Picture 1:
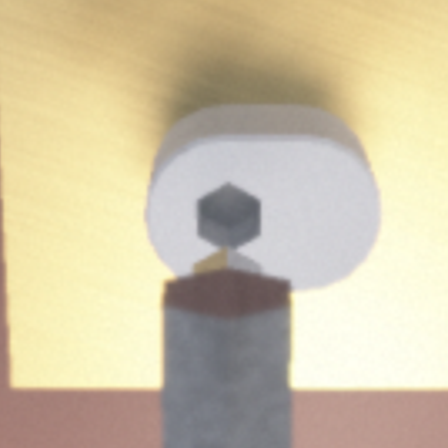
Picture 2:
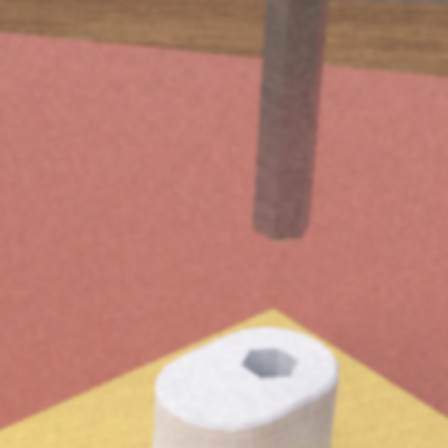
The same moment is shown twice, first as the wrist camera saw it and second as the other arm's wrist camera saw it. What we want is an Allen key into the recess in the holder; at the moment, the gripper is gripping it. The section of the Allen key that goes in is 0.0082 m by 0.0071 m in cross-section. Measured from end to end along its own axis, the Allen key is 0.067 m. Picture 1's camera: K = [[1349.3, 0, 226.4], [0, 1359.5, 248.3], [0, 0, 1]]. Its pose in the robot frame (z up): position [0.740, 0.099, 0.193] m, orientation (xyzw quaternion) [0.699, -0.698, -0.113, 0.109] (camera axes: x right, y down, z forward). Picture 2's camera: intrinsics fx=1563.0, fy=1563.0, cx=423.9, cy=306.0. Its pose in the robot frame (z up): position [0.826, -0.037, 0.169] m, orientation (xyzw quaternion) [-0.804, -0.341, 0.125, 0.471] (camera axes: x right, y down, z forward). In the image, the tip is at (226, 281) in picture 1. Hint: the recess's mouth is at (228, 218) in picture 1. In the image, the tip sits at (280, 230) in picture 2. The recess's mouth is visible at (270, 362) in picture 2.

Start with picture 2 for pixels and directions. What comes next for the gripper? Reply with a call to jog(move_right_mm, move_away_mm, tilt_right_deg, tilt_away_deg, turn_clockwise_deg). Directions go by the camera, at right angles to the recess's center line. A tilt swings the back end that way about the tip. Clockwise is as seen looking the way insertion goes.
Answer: jog(0.1, -0.1, 0, 0, 0)

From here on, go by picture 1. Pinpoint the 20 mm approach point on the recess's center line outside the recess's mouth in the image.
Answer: (227, 273)

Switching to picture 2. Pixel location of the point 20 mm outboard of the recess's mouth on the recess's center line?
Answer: (279, 245)

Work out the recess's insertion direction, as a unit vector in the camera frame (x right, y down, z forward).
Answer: [-0.12, 0.84, 0.53]

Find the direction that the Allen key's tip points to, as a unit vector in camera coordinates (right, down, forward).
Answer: [-0.11, 0.84, 0.53]

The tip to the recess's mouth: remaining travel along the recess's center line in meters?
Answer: 0.022 m

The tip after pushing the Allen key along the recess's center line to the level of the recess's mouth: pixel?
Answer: (269, 362)

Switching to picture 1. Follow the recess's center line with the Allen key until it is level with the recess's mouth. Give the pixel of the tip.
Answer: (228, 219)
